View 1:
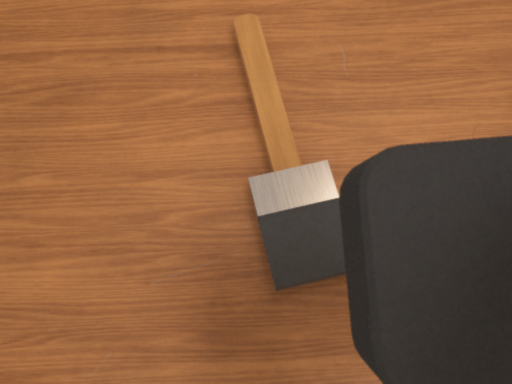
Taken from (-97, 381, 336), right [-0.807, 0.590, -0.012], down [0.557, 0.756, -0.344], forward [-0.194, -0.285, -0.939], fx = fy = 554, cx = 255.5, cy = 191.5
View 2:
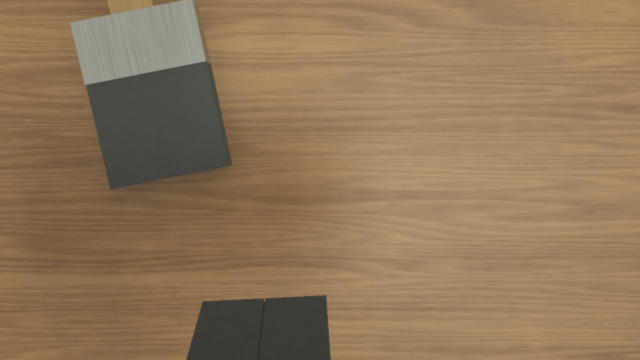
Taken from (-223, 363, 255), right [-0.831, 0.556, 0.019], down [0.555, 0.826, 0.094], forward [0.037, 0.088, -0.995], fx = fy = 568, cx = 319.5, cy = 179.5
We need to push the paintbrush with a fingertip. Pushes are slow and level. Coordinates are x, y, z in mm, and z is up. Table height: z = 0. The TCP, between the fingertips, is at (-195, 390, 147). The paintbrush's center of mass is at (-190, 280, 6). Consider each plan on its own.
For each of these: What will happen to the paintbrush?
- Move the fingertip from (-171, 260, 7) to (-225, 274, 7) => It slides, and turns clockwise by about 25° (seen from above).
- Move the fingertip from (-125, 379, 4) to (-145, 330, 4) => It slides along with almost no turn.
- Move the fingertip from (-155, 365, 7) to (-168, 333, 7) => It slides along with almost no turn.
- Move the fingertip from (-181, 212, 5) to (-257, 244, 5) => It slides, and turns clockwise by about 35° (seen from above).
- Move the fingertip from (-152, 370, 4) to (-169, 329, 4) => It slides along with almost no turn.
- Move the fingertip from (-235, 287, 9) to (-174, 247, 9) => It slides, and turns counterclockwise by about 30° (seen from above).
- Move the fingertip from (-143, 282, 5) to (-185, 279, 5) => It slides along with almost no turn.
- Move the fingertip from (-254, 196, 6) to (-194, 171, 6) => It slides, and turns counterclockwise by about 25° (seen from above).
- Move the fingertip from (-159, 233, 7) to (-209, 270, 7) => It slides, and turns clockwise by about 25° (seen from above).
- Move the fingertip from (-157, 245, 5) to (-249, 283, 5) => It slides, and turns clockwise by about 50° (seen from above).
